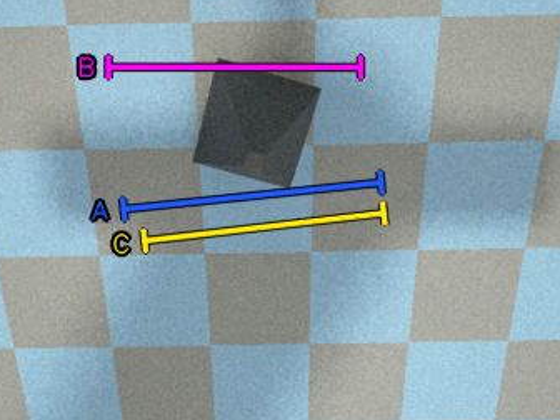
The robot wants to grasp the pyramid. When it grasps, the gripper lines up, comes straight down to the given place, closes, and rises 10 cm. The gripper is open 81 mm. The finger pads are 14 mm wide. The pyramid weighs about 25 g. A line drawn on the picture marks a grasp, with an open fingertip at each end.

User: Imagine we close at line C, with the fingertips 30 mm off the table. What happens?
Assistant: The fingers miss it, and close on air.
